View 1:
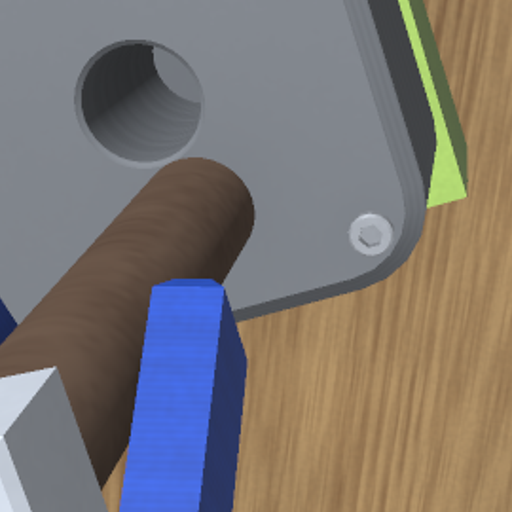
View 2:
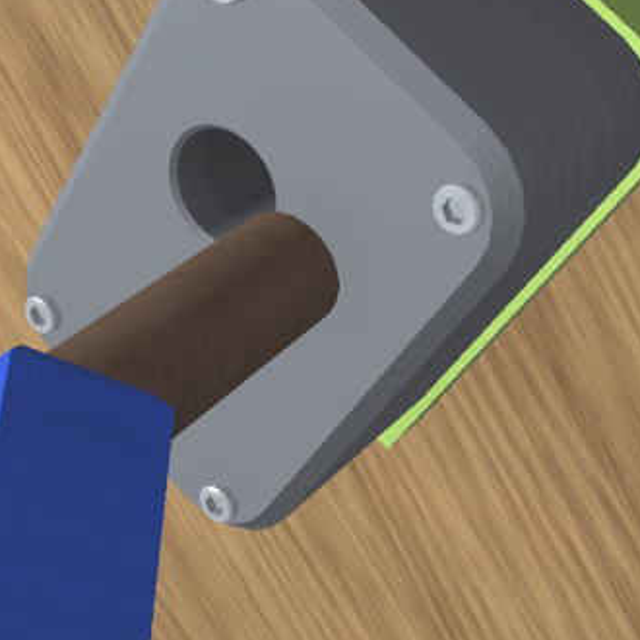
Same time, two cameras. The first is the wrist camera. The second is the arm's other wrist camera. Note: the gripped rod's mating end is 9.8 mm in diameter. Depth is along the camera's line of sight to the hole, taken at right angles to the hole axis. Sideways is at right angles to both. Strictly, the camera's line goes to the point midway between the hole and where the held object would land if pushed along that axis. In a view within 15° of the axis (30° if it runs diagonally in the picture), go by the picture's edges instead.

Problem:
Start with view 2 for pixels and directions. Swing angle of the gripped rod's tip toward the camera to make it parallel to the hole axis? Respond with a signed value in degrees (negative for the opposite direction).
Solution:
-1
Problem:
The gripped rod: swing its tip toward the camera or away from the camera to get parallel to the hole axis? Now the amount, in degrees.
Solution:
away, 1°
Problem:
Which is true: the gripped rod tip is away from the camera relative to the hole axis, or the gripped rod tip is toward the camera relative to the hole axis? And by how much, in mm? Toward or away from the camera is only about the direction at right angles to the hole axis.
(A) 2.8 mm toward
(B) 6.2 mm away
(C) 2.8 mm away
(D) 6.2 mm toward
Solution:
D
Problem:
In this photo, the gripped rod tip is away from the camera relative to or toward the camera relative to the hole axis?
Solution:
toward
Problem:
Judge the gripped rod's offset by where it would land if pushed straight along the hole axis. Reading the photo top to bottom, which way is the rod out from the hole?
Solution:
Toward the bottom
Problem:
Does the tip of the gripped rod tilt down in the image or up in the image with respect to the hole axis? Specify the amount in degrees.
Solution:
up, 3°
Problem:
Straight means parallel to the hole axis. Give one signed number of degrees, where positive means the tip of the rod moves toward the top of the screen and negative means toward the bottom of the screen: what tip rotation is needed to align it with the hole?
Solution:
-3
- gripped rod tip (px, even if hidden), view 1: (201, 208)
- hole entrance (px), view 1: (139, 104)
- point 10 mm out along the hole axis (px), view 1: (107, 130)
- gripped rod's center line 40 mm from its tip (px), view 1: (36, 433)
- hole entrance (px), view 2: (222, 190)
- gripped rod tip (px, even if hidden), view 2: (294, 262)
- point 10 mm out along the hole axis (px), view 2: (142, 232)
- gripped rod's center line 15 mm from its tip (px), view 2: (173, 350)
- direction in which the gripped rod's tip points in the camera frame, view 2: [0.53, -0.42, 0.73]
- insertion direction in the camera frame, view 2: [0.54, -0.38, 0.75]
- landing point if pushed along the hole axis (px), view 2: (318, 247)
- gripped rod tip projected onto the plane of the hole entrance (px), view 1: (209, 197)
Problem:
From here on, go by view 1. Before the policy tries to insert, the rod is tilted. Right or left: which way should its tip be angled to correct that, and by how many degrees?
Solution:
Left, 2 degrees
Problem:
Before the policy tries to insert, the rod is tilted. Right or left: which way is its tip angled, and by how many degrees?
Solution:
Right, 2 degrees
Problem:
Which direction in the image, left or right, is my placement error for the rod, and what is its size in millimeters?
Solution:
Right, 5.8 mm
